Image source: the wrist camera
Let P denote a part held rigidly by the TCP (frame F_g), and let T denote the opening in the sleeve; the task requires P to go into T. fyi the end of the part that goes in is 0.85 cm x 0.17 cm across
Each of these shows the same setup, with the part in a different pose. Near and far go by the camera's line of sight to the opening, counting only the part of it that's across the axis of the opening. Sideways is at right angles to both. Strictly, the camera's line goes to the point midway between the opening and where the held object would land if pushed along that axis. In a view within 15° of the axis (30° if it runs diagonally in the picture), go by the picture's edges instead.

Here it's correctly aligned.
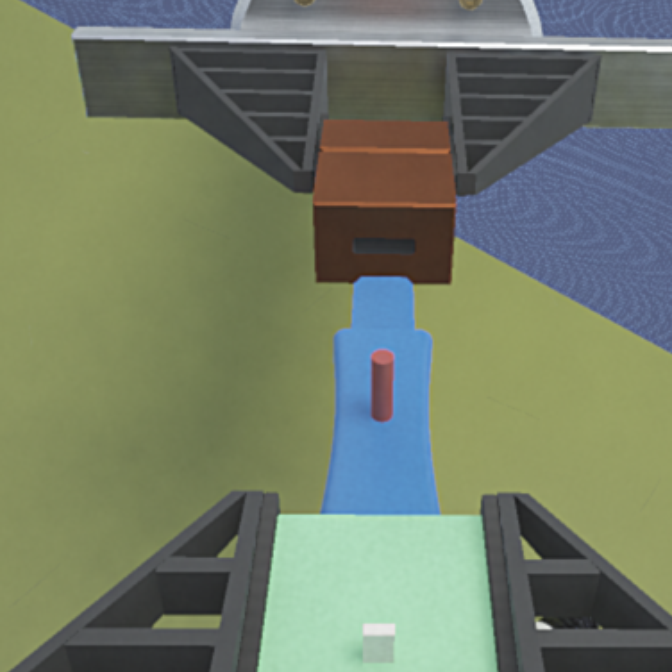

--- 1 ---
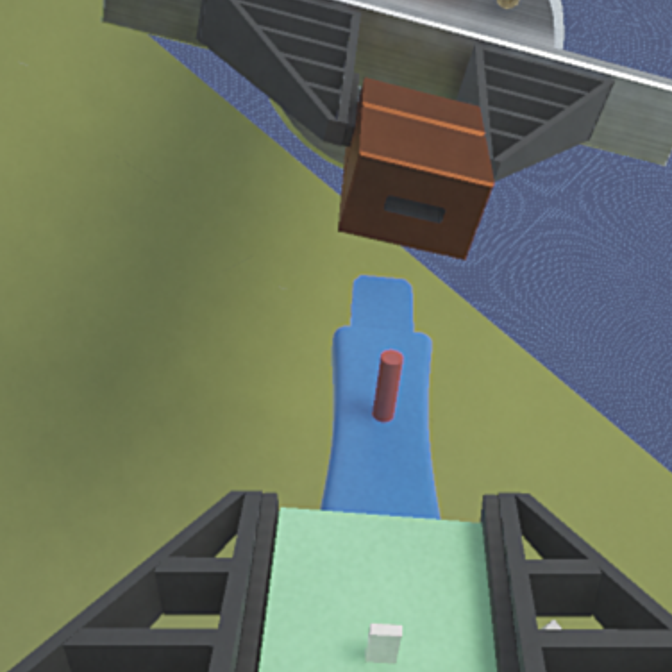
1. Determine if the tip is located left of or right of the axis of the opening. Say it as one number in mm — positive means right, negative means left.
-5.0
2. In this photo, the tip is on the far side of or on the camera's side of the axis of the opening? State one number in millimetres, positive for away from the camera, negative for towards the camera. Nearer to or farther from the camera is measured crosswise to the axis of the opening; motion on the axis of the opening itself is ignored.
2.9
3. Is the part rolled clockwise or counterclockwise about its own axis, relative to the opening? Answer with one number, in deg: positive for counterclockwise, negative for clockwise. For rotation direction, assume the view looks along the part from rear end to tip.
8

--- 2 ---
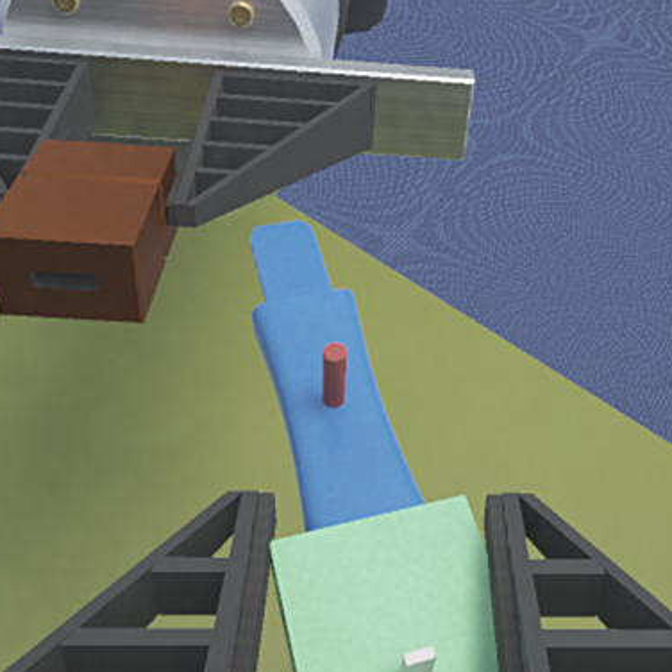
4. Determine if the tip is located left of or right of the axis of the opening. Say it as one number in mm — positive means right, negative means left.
25.1
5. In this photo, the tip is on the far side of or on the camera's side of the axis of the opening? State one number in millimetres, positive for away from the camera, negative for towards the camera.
-23.9
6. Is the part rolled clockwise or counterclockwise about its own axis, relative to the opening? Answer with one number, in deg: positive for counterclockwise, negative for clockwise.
2

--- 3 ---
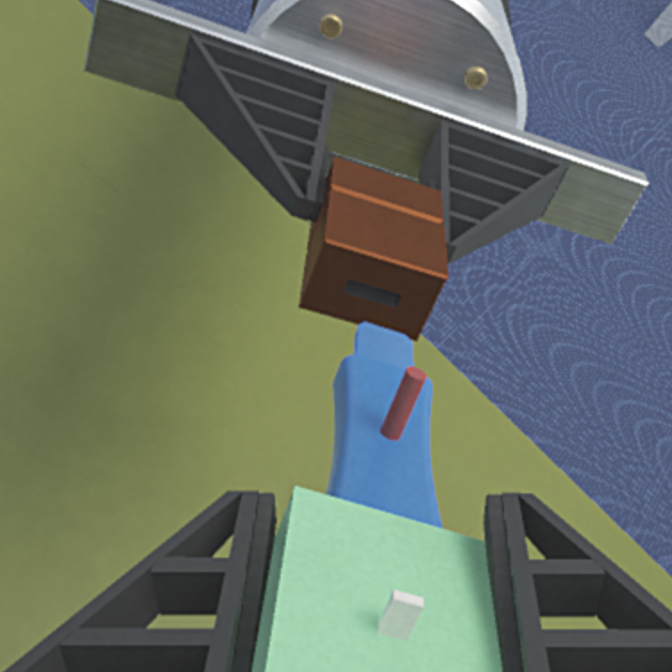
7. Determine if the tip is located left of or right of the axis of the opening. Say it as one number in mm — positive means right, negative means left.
1.9
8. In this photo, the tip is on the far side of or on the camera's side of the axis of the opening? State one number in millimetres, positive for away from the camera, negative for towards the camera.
-5.2
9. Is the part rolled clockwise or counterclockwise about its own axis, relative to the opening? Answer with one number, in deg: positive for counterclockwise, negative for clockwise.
0

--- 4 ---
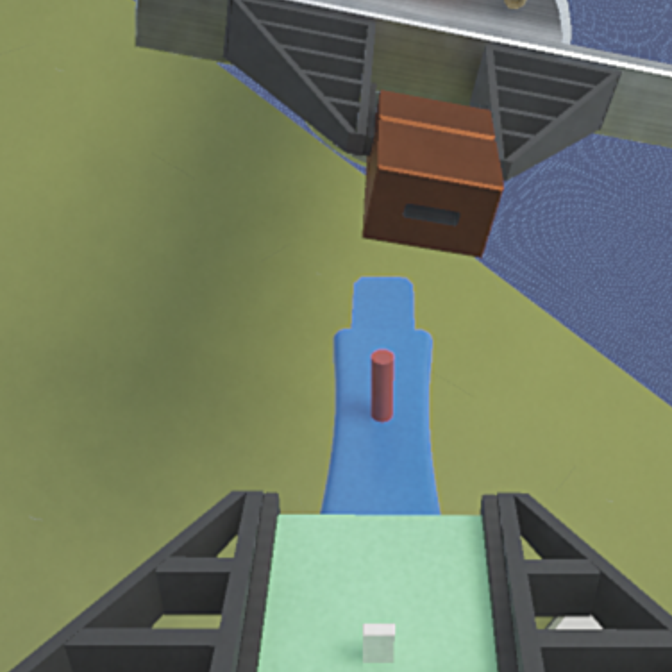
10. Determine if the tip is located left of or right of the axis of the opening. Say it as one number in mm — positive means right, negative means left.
-7.8
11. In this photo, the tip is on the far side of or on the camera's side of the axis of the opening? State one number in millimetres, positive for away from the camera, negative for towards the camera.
-4.7
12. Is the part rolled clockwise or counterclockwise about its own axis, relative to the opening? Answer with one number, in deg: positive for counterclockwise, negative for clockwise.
10

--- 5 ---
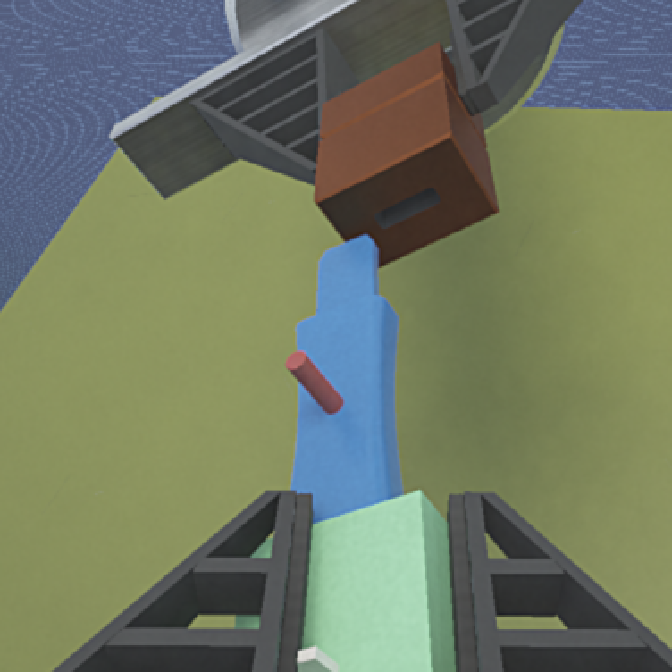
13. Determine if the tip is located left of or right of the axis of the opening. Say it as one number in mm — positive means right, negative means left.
-8.3
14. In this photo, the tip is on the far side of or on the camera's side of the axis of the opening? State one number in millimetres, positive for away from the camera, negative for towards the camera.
5.3
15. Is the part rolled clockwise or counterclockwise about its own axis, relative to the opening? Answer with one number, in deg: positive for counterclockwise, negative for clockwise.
-3

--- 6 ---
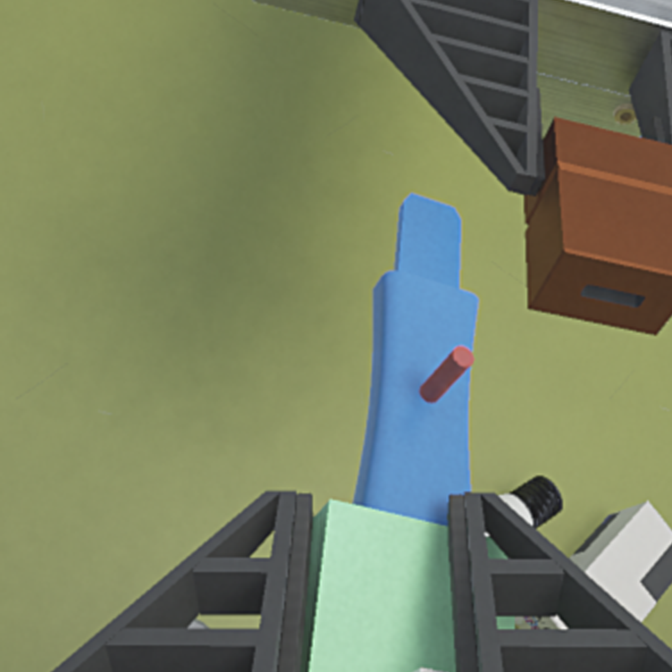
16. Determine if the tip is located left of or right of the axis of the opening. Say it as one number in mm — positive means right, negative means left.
-25.3
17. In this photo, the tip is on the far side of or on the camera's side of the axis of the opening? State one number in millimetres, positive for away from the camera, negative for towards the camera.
-21.8
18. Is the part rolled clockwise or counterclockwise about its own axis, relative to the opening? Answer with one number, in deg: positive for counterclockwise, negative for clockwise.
-9
